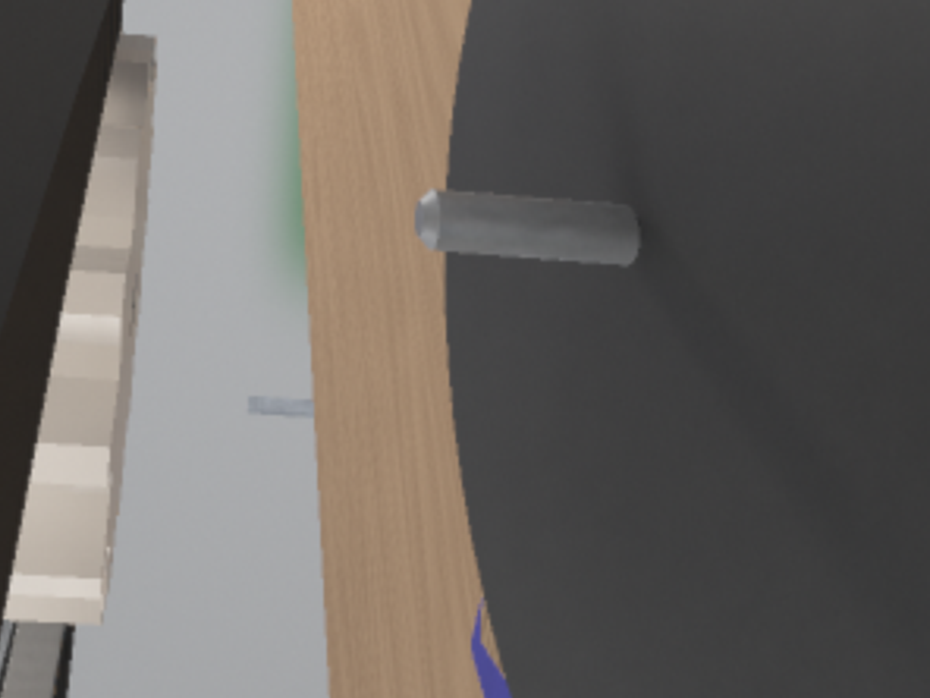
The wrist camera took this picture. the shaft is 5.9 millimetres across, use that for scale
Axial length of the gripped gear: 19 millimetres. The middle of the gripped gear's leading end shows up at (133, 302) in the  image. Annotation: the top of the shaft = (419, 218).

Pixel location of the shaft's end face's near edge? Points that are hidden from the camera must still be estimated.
(423, 217)
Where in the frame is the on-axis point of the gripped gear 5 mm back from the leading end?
(81, 298)
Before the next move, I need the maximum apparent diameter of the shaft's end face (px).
36
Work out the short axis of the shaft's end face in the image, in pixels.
9
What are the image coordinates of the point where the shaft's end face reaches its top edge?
(419, 200)
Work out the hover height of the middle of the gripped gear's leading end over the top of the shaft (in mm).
27.2
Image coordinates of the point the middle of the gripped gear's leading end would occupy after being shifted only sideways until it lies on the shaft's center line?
(143, 196)
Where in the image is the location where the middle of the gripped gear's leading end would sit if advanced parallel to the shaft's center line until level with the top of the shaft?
(415, 322)
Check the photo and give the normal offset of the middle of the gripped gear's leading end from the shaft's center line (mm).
9.8
